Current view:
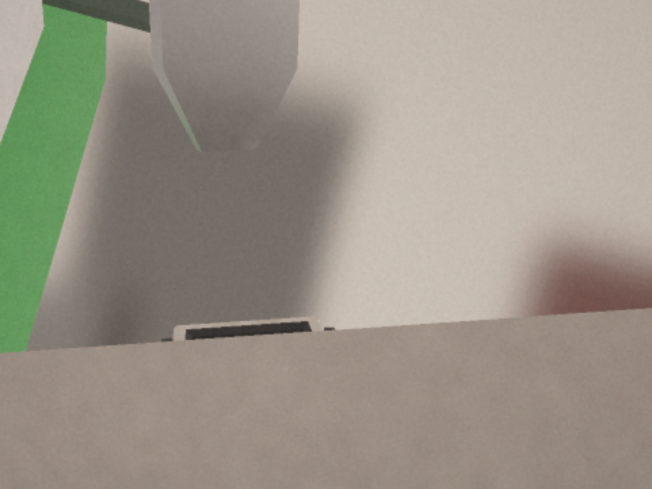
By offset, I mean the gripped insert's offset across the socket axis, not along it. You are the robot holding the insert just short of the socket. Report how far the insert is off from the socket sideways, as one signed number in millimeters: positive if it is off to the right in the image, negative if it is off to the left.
-2 mm
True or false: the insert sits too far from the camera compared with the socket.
False
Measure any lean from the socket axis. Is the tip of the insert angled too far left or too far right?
Too far left
